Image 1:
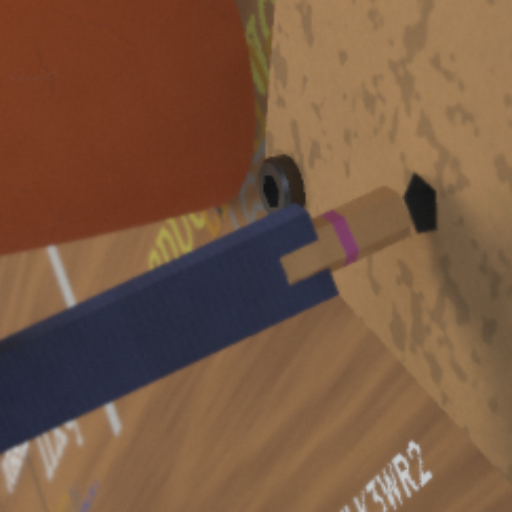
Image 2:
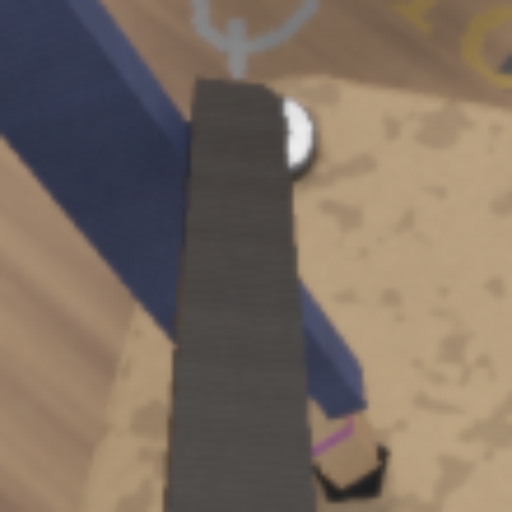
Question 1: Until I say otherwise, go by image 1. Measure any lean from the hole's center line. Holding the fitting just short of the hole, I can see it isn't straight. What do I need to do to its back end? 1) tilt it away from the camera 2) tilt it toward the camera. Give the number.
2

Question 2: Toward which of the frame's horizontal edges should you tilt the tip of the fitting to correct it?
Toward the bottom edge

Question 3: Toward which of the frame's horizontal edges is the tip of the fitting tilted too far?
Toward the top edge

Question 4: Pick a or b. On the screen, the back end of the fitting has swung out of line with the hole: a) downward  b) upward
a
